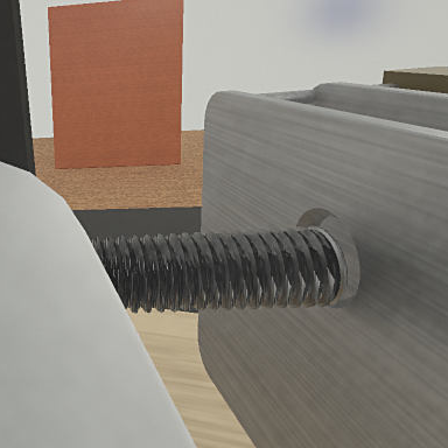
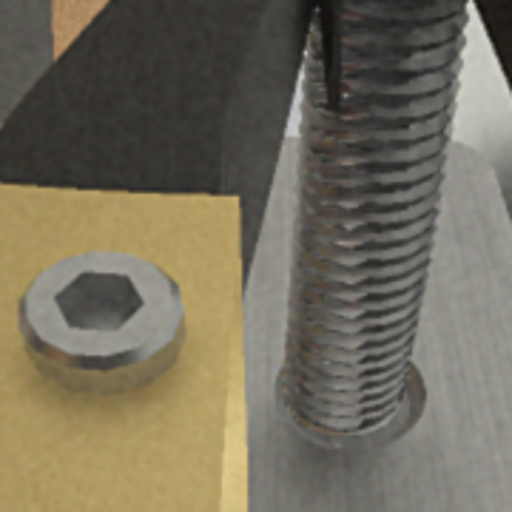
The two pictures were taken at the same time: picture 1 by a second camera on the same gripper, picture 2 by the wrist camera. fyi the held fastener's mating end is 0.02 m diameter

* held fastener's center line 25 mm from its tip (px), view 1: (220,270)

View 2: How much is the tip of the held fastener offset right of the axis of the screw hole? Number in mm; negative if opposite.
-1.2
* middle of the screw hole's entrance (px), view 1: (323,257)
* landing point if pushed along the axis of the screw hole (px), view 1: (326,265)

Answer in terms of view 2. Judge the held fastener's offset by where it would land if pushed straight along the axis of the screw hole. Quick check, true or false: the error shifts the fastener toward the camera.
True

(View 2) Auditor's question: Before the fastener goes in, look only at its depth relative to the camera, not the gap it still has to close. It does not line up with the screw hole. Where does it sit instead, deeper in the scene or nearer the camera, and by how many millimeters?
Nearer the camera, 1.7 mm
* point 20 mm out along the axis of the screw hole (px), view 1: (243,262)
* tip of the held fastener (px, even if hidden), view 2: (342,395)

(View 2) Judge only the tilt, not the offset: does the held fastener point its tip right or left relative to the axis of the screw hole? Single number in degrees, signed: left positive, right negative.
-0.7
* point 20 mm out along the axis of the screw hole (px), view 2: (363,314)
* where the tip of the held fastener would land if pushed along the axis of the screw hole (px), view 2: (341,397)
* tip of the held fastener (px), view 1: (323,265)
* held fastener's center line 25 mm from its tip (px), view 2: (356,290)
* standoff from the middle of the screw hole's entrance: 0.7 mm
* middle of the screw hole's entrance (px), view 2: (350,390)

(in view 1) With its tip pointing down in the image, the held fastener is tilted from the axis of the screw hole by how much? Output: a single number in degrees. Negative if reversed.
1.5
